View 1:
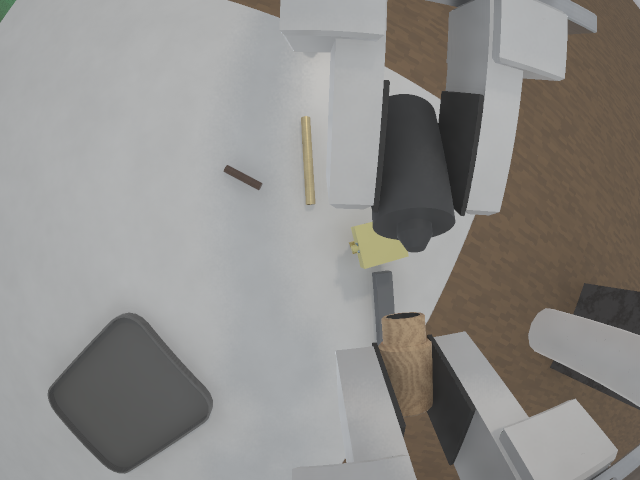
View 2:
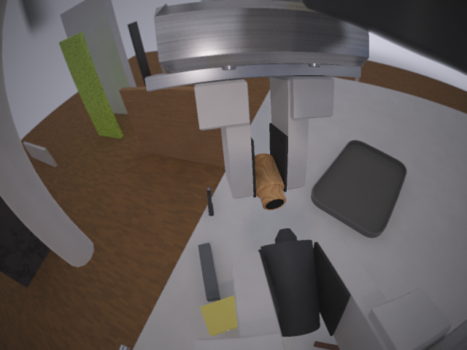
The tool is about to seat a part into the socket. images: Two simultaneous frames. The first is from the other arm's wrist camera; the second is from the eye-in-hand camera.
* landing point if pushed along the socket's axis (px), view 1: (421, 319)
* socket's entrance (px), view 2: (274, 204)
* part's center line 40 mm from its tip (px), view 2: (293, 324)
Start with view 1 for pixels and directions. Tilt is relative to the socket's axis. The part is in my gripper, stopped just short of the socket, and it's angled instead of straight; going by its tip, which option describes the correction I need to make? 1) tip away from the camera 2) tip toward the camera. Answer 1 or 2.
1
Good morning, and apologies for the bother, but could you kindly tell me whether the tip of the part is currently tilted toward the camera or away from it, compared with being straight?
Toward
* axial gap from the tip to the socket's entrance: 1.72 cm
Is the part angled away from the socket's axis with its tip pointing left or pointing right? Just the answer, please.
left
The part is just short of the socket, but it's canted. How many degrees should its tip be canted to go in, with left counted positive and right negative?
-3°
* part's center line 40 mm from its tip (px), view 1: (402, 123)
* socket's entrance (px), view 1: (403, 315)
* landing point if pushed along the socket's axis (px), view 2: (273, 195)
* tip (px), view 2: (284, 229)
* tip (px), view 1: (415, 249)
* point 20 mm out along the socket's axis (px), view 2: (286, 242)
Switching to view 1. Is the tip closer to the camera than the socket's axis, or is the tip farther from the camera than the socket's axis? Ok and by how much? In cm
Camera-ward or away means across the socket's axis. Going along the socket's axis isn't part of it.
closer, 0.80 cm
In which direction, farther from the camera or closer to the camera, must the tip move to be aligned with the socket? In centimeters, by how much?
farther, 0.80 cm
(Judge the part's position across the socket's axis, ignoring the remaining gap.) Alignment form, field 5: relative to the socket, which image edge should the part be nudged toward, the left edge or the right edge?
Left edge
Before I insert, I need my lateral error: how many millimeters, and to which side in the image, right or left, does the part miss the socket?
4.8 mm, right
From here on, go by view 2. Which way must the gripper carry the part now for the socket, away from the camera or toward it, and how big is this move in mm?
Away from the camera, 9.3 mm.
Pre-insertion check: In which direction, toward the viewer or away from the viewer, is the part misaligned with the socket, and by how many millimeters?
Toward the viewer, 9.3 mm
